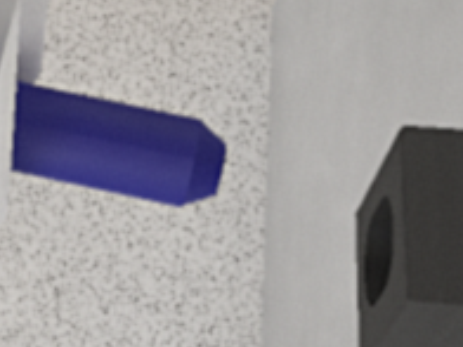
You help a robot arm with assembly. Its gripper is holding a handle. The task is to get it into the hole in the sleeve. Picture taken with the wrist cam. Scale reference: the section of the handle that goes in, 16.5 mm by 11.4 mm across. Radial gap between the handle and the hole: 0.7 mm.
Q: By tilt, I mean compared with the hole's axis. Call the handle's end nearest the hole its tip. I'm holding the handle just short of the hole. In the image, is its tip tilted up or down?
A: Down

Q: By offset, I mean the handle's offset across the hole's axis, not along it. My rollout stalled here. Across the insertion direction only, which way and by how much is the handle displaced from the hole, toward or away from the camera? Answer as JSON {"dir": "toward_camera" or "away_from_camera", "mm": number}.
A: {"dir": "toward_camera", "mm": 7}

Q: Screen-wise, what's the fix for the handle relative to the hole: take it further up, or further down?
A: Take it further down on the screen.

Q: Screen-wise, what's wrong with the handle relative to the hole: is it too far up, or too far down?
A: It's too far up on the screen.

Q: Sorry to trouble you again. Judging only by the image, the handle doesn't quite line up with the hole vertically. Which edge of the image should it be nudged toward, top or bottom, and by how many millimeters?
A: Bottom, 9 mm
